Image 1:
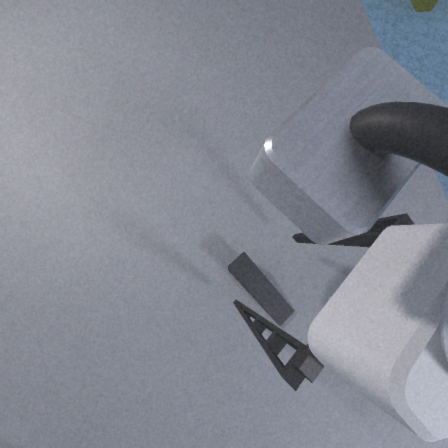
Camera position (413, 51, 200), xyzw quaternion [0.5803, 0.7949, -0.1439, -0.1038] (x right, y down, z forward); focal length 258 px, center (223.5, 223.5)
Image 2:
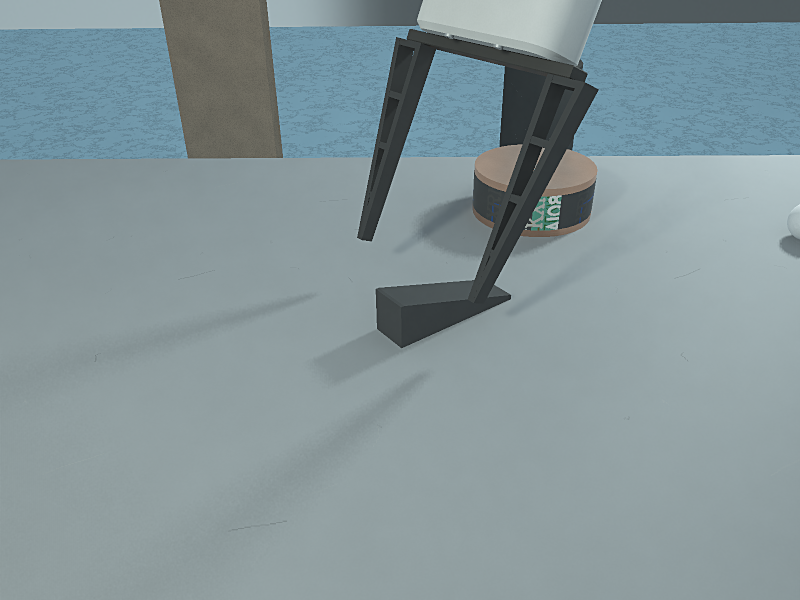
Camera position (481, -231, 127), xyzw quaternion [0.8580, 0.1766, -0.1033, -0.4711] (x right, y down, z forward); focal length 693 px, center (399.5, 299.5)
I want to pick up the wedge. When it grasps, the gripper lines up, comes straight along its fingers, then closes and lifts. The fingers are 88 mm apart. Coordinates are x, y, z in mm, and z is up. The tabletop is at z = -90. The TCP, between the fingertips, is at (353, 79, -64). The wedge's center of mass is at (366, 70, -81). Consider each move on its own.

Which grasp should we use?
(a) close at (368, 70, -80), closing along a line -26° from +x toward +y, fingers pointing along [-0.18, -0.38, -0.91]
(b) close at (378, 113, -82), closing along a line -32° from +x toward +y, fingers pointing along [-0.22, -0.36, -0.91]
(a)
